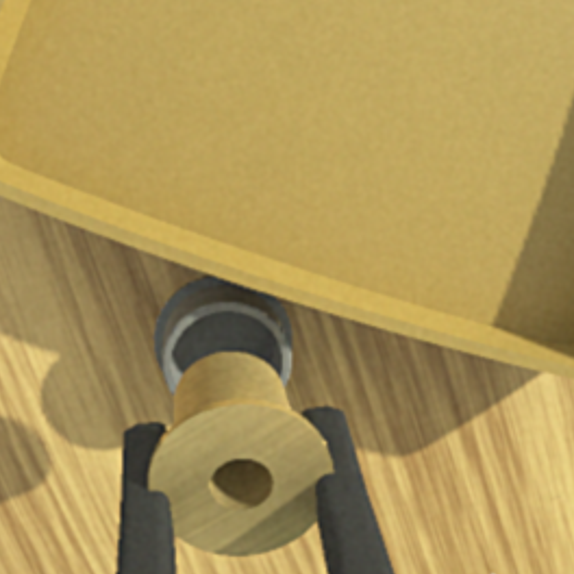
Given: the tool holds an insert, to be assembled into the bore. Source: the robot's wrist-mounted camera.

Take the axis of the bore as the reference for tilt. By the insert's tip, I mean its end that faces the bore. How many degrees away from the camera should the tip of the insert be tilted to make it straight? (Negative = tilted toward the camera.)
2°
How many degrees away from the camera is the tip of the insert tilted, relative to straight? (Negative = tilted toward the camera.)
-2°
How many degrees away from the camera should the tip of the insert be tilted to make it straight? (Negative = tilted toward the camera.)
2°
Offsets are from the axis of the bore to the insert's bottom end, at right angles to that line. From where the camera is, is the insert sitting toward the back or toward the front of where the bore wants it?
back
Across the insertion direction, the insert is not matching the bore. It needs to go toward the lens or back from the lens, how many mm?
Toward the lens, 3.3 mm.
